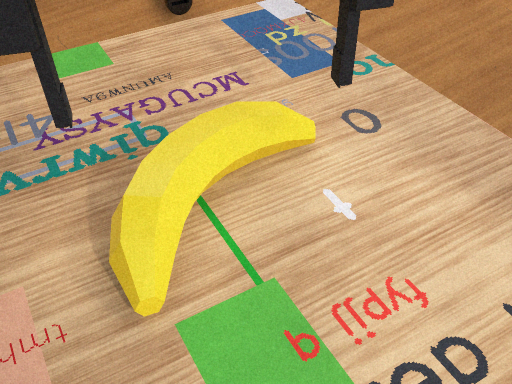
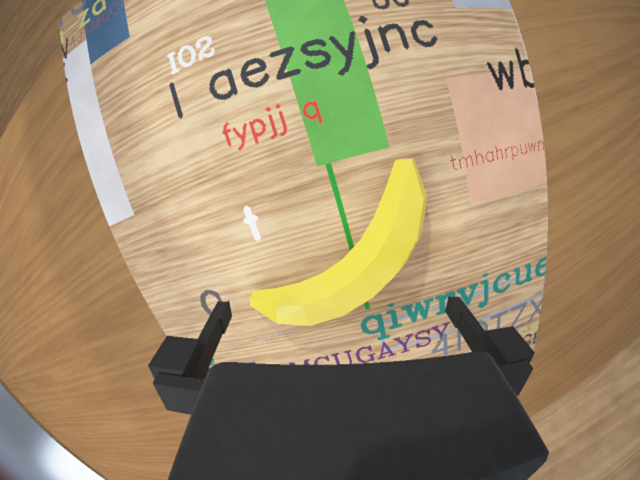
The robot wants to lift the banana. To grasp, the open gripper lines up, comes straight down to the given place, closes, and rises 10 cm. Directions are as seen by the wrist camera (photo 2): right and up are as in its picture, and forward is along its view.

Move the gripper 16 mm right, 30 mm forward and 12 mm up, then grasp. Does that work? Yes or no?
Yes
